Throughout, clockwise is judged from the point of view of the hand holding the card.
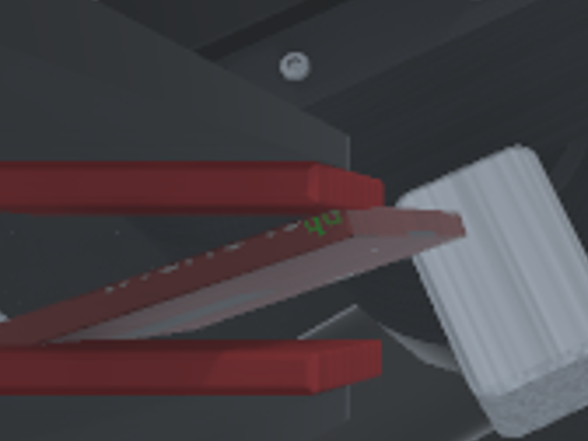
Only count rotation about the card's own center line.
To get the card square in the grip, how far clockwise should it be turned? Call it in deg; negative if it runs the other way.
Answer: +18.6
